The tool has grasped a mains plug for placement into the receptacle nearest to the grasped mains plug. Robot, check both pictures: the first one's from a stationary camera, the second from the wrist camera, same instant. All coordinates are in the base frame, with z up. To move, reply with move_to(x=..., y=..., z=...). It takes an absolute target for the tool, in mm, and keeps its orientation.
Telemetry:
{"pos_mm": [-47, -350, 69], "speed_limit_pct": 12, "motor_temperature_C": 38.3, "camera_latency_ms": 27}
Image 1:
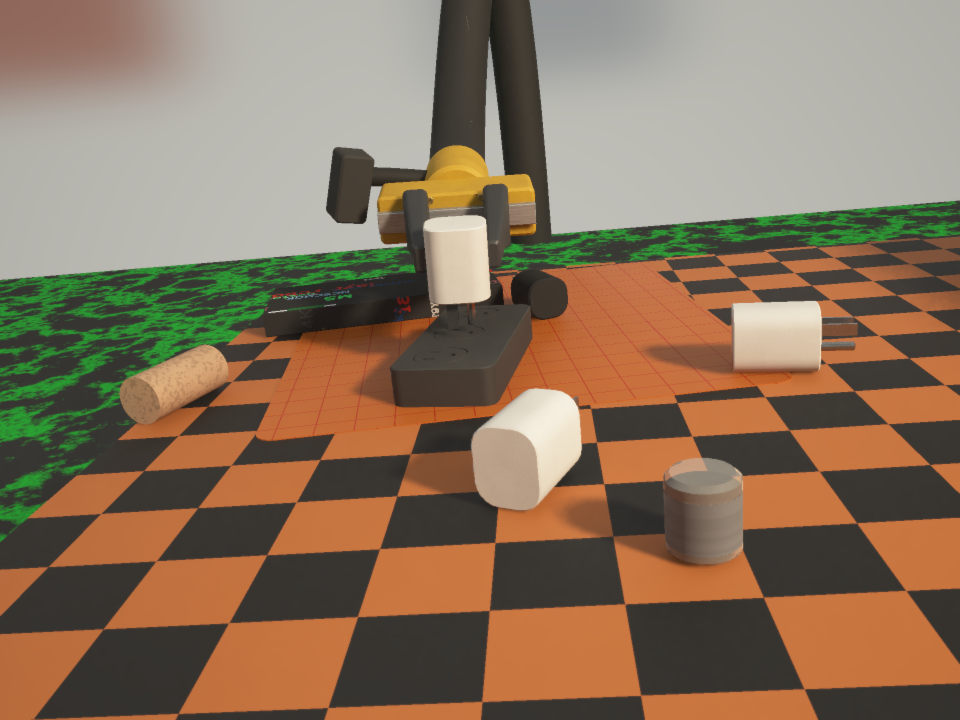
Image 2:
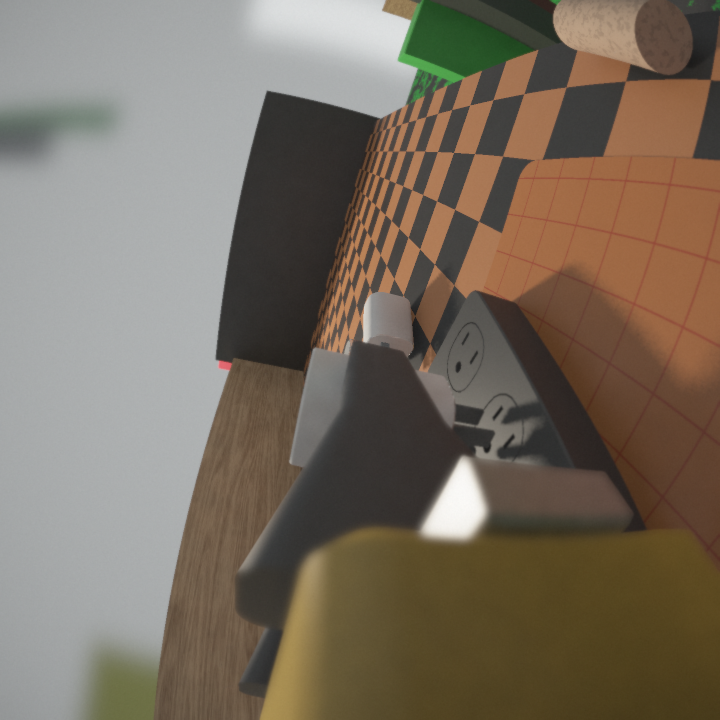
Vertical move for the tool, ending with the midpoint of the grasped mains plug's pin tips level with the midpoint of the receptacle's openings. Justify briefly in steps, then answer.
Now at [-47, -350, 69]
Move by [0, 0, -5]
x: -47 + 0 = -47
y: -350 + 0 = -350
z: 69 - 5 = 64
So: move_to(x=-47, y=-350, z=64)
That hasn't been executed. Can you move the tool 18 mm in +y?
move_to(x=-47, y=-332, z=69)
